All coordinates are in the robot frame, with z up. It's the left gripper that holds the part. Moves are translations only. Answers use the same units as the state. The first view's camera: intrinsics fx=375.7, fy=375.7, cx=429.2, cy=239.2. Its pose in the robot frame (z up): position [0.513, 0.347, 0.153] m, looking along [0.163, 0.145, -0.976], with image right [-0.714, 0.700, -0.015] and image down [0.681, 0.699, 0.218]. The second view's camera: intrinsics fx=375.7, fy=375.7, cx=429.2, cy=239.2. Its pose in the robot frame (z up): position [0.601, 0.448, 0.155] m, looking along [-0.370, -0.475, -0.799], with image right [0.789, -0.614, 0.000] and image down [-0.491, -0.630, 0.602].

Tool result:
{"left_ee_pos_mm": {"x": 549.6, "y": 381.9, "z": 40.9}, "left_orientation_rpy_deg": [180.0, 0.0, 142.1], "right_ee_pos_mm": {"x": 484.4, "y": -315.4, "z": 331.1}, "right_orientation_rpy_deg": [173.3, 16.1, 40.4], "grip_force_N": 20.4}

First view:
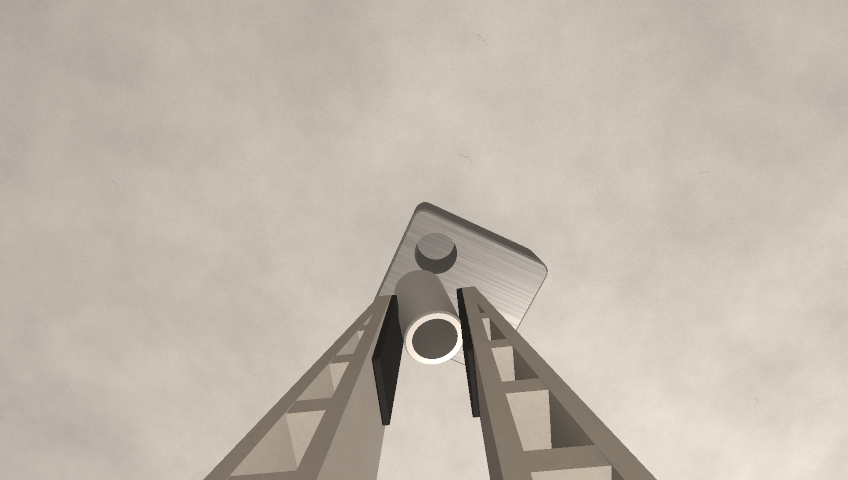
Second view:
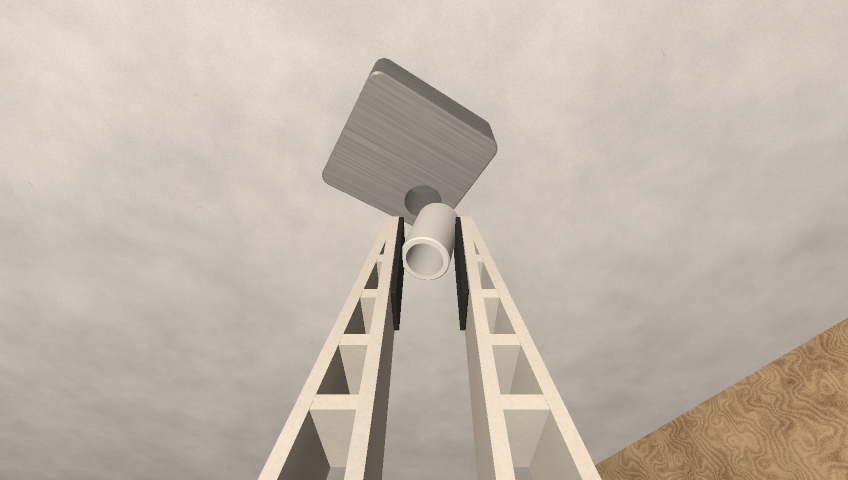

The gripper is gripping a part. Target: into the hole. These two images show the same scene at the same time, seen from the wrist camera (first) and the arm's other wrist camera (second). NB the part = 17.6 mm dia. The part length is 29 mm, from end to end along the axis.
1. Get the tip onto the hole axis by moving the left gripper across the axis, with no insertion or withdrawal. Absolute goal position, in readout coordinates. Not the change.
{"x": 540.3, "y": 380.9, "z": 40.9}

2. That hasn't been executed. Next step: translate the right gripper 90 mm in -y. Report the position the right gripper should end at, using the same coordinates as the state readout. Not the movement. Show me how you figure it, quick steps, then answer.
Now at {"x": 484.4, "y": -315.4, "z": 331.1}
Move by {"x": 0.0, "y": -90.0, "z": 0.0}
x: 484.4 + 0.0 = 484.4
y: -315.4 - 90.0 = -405.4
z: 331.1 + 0.0 = 331.1
So: {"x": 484.4, "y": -405.4, "z": 331.1}
